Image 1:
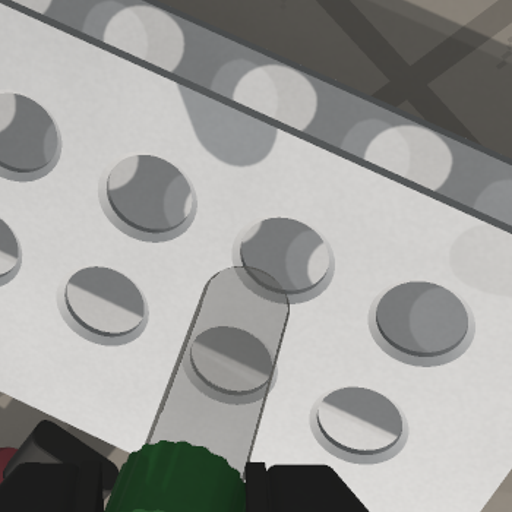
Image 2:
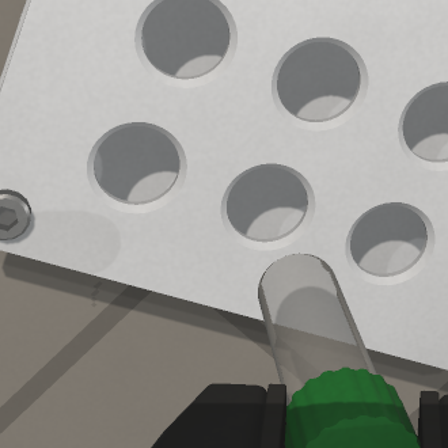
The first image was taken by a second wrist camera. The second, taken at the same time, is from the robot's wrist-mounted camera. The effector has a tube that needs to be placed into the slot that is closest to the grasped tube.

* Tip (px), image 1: x=247, y=299
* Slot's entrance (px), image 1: x=282, y=260
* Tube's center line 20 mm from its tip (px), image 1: x=209, y=415
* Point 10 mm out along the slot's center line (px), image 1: x=267, y=304
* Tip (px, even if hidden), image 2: x=296, y=286
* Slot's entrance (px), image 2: x=268, y=207
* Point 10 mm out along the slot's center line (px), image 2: x=279, y=240
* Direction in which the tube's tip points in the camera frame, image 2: [-0.17, -0.31, 0.93]
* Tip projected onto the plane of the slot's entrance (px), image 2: x=278, y=233
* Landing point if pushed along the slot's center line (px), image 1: x=272, y=231
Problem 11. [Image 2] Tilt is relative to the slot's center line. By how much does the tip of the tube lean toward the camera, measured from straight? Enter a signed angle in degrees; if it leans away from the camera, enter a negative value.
-3°
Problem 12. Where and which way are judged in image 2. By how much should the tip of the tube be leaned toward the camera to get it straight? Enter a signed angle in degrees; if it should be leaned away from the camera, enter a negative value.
3°
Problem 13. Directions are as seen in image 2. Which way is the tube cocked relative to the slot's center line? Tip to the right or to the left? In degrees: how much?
0°
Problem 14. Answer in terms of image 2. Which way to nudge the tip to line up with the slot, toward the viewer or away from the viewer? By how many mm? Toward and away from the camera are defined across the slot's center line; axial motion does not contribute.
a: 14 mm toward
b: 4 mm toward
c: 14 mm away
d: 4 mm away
b
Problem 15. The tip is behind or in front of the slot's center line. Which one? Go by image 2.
Behind
